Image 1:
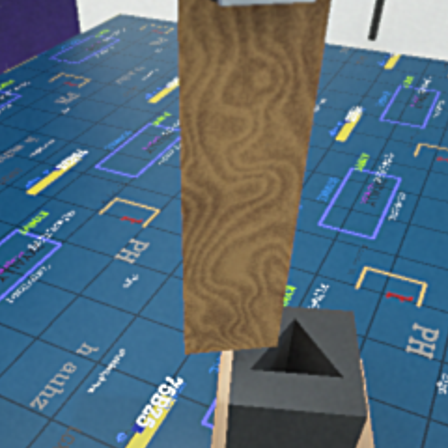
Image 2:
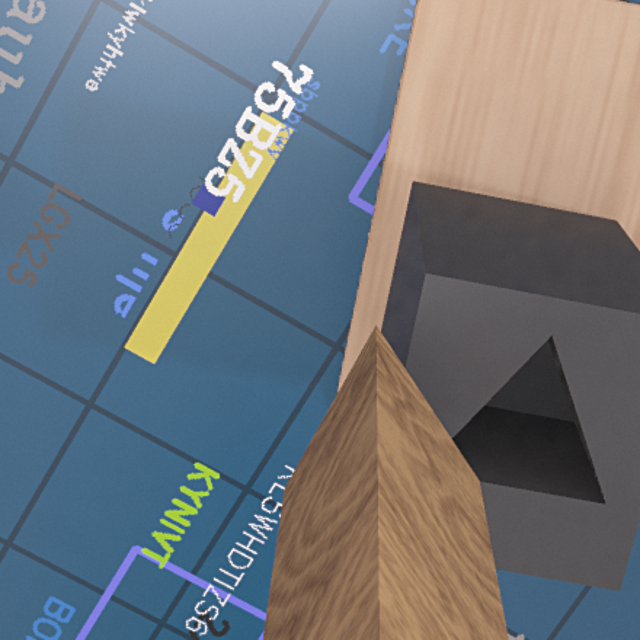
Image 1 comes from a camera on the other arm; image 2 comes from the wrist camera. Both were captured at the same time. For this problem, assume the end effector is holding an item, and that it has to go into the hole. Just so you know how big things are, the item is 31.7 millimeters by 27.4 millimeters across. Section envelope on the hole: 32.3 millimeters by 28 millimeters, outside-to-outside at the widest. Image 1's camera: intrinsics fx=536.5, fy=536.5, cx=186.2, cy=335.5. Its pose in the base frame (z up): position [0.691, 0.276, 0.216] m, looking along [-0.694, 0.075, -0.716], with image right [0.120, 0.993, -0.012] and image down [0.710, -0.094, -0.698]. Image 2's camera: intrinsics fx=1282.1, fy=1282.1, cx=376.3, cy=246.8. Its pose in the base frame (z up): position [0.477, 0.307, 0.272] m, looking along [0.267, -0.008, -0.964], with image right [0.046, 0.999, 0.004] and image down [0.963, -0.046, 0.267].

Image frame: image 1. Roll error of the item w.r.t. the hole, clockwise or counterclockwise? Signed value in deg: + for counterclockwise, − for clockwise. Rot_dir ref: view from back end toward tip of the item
13
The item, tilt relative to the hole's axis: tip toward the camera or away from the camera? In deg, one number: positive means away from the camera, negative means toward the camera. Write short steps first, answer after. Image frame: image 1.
If it were straight, the item would be seen about 45° from end-on
It's seen about 45° from end-on
Its back end leans 45 - 45 = 0°
Answer: 0
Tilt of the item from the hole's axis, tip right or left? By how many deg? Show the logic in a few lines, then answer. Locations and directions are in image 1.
Tip at (226, 333)
50 mm back along its center line: (233, 210)
If it were straight, that would be at (233, 210)
The difference has a component of 0.0 px left
At about 3.5 px/mm, that's 0.0 / 3.5 = 0.0 mm
Its back end leans asin(0.0 / 50) = 0° that way
Answer: 0 degrees
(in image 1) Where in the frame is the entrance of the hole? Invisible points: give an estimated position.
(295, 353)
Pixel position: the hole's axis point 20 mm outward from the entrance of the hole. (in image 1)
(303, 313)
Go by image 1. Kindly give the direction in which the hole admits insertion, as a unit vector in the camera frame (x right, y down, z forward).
[0.01, 0.70, 0.72]
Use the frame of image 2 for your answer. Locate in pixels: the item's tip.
(380, 429)
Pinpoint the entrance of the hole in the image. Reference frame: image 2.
(526, 438)
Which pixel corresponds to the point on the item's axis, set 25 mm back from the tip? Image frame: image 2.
(381, 500)
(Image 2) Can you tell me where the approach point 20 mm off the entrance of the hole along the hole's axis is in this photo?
(541, 491)
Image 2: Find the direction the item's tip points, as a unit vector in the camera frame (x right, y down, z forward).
[0.00, -0.27, 0.96]
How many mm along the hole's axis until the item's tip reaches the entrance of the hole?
7.5 mm
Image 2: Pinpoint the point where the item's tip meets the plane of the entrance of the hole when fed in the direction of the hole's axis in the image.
(379, 411)
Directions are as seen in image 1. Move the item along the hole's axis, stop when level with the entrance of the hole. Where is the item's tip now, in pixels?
(225, 348)
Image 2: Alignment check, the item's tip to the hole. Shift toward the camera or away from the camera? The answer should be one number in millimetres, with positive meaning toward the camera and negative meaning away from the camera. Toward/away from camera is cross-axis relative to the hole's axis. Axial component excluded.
-8.7
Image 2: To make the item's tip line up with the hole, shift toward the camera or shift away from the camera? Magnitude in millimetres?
8.7 mm away
